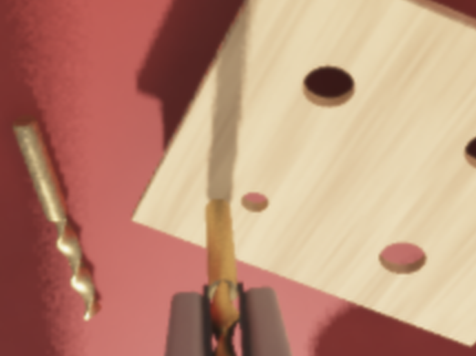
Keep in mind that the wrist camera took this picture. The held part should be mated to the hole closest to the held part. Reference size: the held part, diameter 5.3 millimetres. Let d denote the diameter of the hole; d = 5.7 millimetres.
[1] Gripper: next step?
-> Tilt the held part's back end 7° to the left and 15° away from the viewer, pivoting on its leading end. Shift the held part 7.1 mm to the right and 2.5 mm toward the viewer. Then slide it straight in.
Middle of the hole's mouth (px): [254, 202]
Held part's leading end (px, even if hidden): [217, 208]
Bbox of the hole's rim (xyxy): [240, 192, 268, 212]
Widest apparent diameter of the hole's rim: 28 px
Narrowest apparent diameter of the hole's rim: 20 px
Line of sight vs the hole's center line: 45°
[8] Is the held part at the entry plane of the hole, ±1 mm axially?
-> Yes
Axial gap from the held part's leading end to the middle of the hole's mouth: 0.7 mm
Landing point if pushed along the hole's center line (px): [218, 206]
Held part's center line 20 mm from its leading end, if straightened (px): [205, 287]
